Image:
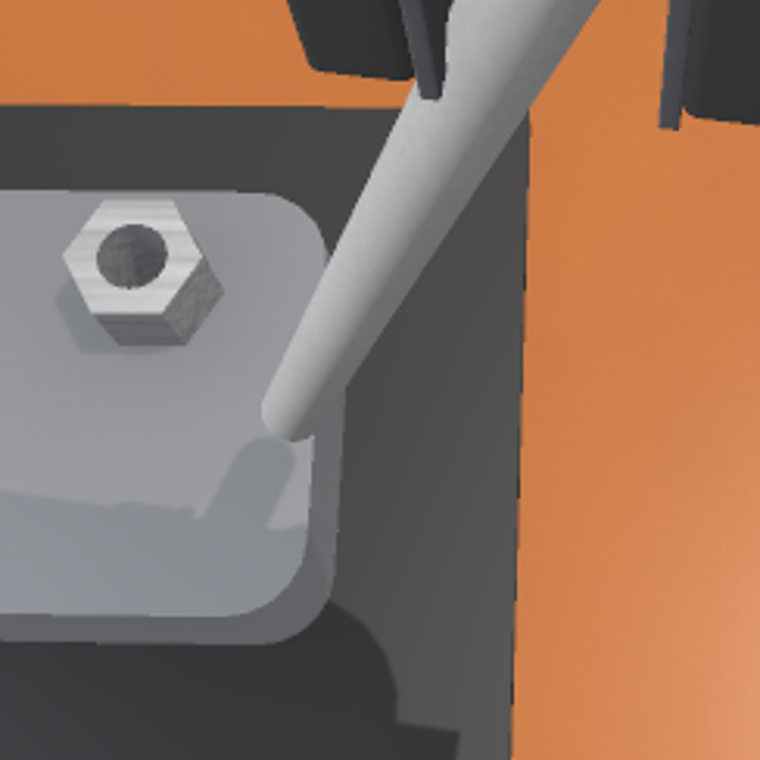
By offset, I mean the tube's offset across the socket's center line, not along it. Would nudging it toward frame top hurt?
No
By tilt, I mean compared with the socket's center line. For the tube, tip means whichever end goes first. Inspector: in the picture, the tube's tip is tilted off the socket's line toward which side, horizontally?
Left
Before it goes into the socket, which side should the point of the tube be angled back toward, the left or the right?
It should be angled back toward the right.
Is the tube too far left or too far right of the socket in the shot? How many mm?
Right, 20.4 mm
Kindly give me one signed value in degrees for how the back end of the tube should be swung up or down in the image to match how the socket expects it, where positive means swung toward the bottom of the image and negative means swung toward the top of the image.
-3.9°
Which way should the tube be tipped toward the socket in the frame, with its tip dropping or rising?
dropping
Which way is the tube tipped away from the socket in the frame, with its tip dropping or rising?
rising
